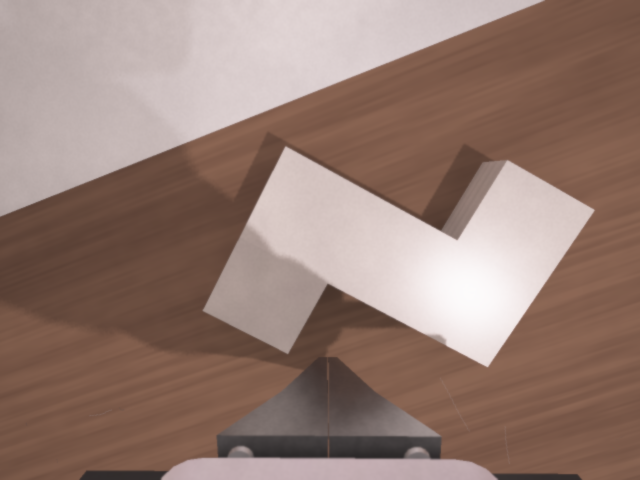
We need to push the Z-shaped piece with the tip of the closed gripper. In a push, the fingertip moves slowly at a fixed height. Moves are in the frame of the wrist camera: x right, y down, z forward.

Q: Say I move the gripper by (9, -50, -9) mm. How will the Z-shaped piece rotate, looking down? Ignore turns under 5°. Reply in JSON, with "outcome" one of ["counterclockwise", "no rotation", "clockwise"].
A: {"outcome": "clockwise"}

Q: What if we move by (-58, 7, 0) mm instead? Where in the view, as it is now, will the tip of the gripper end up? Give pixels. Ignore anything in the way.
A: (154, 396)

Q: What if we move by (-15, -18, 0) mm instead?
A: (282, 319)
